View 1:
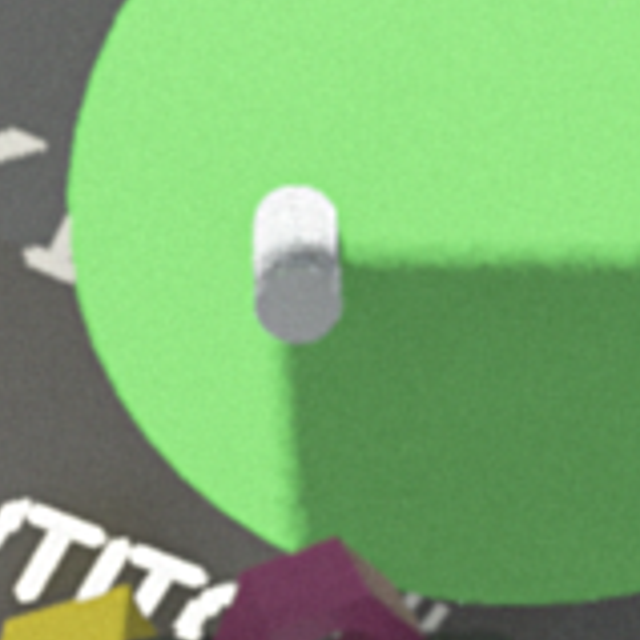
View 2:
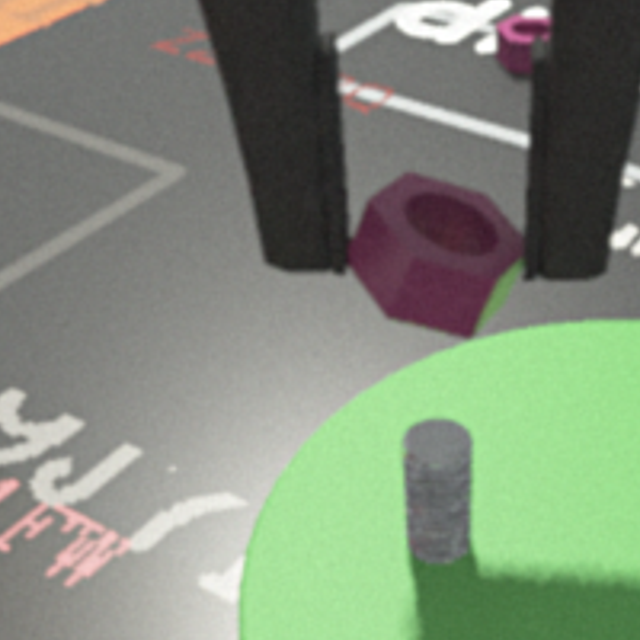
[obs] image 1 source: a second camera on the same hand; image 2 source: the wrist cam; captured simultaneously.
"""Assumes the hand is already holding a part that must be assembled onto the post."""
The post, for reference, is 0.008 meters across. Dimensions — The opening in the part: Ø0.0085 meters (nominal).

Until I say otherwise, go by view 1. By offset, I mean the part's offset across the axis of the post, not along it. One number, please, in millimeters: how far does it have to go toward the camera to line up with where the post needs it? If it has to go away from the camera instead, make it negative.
+10 mm

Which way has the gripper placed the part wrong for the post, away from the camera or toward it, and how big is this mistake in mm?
Away from the camera, 10 mm.

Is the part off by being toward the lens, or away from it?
Away from the lens, 10 mm.

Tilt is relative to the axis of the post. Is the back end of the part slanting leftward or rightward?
It slants rightward.

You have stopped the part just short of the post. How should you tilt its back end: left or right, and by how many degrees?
Left, 21°
